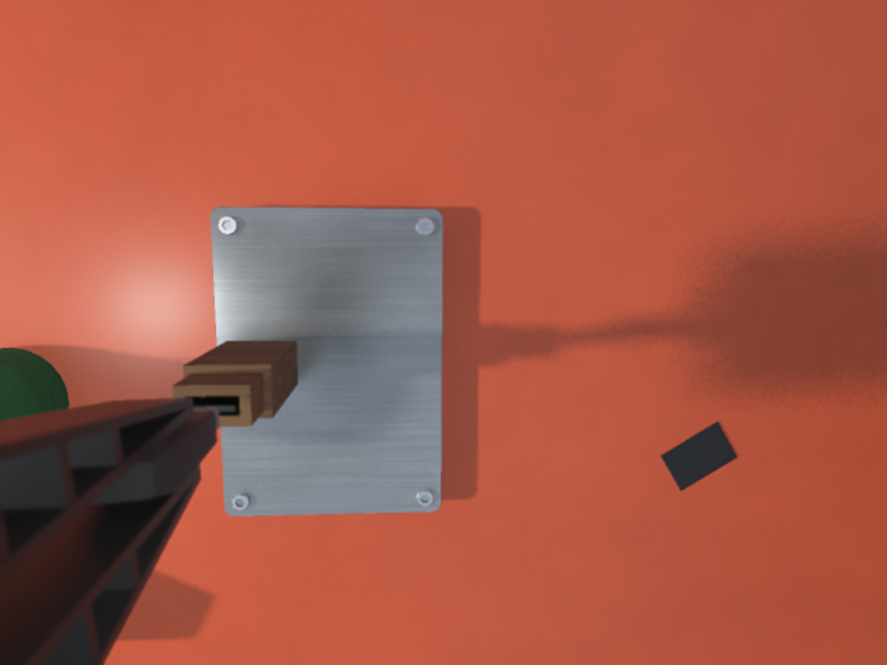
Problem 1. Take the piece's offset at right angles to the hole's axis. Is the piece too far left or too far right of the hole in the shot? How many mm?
Left, 1.7 mm

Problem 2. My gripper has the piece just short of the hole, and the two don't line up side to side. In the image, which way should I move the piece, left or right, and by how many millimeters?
Right, 1.7 mm

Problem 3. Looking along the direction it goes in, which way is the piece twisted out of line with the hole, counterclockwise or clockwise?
It's twisted 2° counterclockwise out of line.

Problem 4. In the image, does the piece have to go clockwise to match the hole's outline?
Yes.

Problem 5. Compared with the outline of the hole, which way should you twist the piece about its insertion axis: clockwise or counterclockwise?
Twist it clockwise.

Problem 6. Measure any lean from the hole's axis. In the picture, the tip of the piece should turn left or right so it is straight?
right

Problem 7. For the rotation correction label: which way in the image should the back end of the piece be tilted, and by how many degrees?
Left, 7°

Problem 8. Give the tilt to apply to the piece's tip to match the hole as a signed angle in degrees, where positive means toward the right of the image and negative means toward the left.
+7°

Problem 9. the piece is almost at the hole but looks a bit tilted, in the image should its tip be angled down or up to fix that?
its tip should be angled up.

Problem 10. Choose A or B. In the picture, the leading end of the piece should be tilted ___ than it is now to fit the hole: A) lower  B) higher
B

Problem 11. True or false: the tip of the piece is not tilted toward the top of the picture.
True
